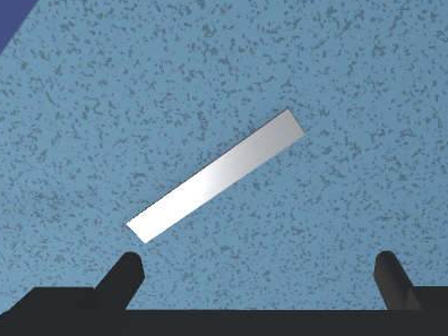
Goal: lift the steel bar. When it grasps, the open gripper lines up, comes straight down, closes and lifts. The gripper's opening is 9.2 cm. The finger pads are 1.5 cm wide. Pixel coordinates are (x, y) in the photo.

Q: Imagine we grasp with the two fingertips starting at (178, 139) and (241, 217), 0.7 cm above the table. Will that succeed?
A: Yes.
